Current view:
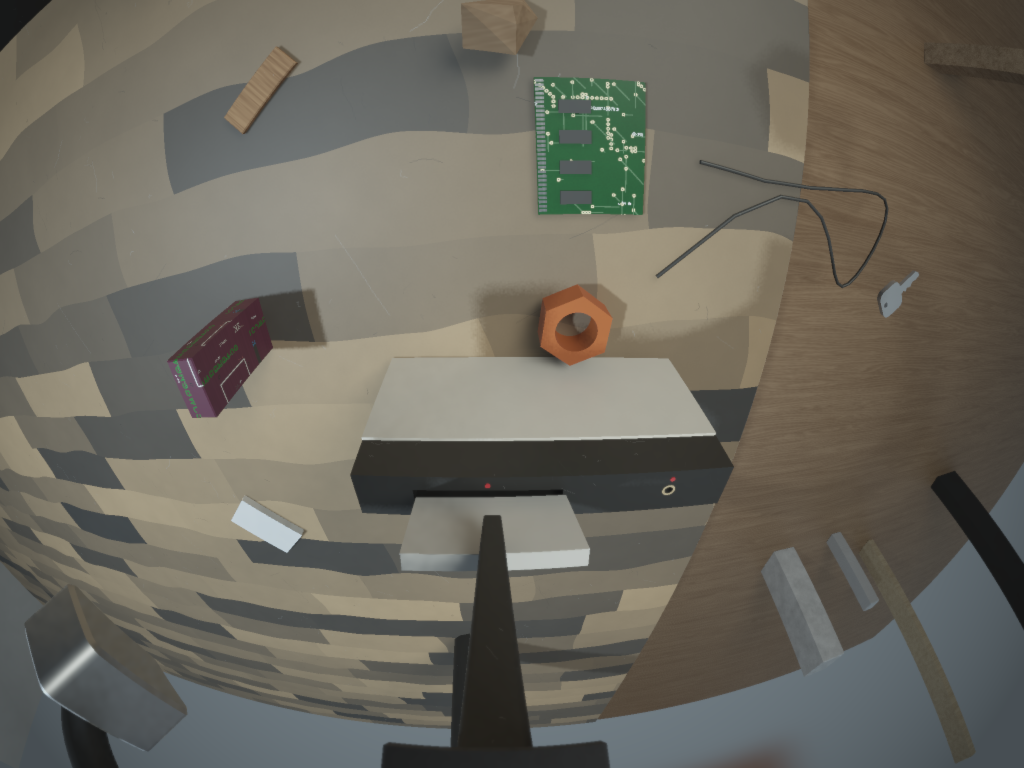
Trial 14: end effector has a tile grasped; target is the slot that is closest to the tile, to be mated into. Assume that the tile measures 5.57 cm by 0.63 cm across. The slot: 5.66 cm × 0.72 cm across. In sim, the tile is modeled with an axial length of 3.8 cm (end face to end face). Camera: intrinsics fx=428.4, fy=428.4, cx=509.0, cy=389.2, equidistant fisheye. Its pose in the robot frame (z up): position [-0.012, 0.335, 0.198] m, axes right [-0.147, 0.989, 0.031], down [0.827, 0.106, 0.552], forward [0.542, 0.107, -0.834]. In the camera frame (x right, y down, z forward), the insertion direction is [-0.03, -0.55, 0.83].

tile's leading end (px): (491, 504)
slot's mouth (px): (487, 497)
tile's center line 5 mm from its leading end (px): (491, 510)
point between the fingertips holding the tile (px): (492, 536)
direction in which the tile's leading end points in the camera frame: [-0.07, -0.20, 0.98]
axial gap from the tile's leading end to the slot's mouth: 0.37 cm
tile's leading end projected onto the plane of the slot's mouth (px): (491, 497)
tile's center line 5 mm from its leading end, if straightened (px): (491, 514)
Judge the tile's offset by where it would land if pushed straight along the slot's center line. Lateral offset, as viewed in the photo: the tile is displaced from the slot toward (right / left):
Right
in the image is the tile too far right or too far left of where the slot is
too far right
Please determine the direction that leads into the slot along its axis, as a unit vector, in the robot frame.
[0.00, 0.00, -1.00]
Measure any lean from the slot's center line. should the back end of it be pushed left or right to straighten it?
left
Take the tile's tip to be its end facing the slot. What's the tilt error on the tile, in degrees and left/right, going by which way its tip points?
1.7° left
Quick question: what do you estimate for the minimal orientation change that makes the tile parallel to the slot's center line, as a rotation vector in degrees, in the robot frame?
[-1, 22, 0]
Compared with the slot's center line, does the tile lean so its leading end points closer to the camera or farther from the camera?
farther
